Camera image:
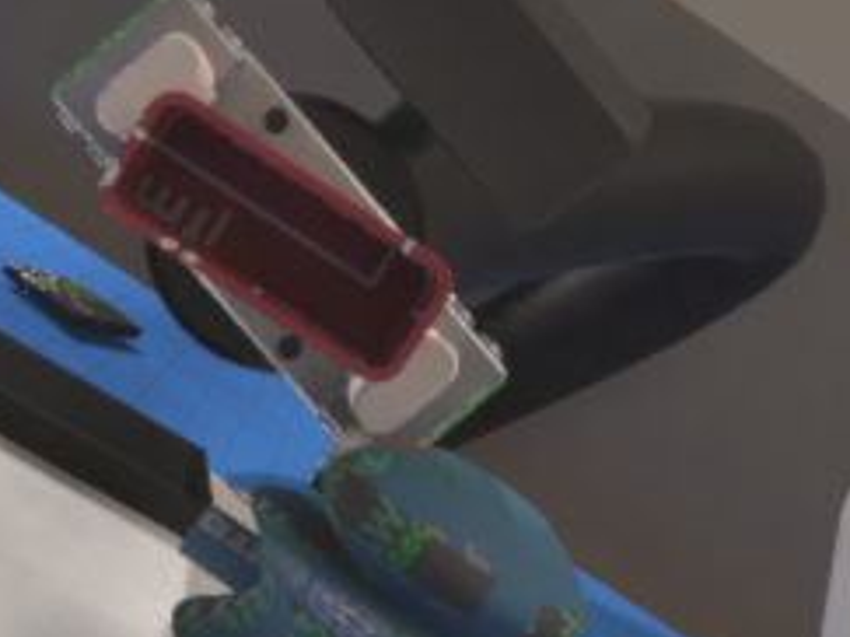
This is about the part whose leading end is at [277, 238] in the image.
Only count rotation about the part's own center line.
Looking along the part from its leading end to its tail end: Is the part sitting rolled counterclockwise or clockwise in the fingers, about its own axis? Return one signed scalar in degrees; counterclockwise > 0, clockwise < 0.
16
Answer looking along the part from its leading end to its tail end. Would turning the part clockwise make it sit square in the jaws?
yes
